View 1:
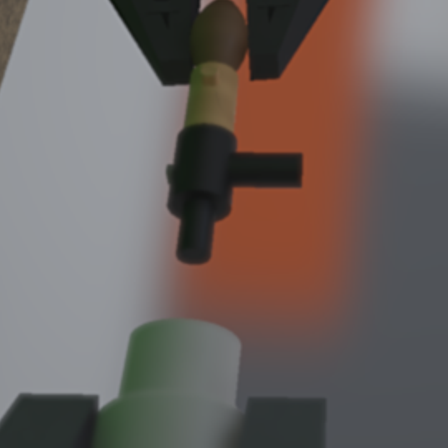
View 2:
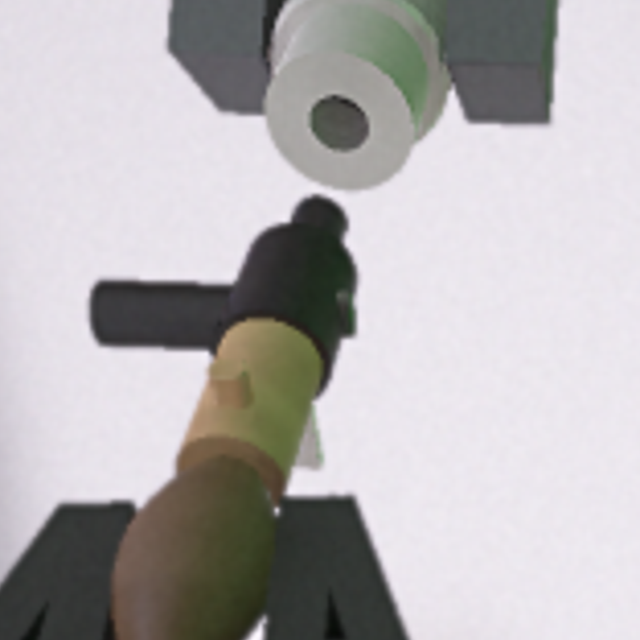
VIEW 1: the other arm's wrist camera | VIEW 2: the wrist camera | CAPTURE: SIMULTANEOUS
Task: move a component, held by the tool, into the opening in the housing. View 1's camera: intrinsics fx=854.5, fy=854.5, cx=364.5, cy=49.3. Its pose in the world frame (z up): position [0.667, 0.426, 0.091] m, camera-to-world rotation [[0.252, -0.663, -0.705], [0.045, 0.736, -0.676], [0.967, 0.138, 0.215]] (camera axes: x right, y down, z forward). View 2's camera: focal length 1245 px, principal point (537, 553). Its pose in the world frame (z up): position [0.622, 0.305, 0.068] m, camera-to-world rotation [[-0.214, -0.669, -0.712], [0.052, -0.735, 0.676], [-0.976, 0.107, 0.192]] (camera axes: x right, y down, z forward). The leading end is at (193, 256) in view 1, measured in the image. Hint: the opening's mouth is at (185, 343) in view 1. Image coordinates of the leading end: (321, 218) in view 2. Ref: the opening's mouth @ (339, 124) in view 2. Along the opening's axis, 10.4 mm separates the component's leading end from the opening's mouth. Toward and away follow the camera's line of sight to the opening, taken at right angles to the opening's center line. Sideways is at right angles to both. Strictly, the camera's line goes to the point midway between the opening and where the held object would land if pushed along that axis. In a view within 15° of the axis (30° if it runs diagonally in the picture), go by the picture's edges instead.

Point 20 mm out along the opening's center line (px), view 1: (209, 179)
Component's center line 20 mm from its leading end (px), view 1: (210, 113)
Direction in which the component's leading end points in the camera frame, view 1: [0.02, 0.75, -0.67]
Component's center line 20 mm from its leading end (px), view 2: (254, 408)
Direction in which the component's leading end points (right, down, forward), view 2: [0.07, -0.73, 0.68]
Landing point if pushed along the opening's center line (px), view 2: (350, 139)
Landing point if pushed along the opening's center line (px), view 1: (179, 348)
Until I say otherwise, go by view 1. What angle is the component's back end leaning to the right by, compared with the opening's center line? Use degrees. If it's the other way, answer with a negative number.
-2
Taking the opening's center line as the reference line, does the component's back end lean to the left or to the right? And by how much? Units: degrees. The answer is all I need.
2° left
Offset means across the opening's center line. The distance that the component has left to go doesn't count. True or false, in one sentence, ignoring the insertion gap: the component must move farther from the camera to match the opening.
False, it must not move farther from the camera.
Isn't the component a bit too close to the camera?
No
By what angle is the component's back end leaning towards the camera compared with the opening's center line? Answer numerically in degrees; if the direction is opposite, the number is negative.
1
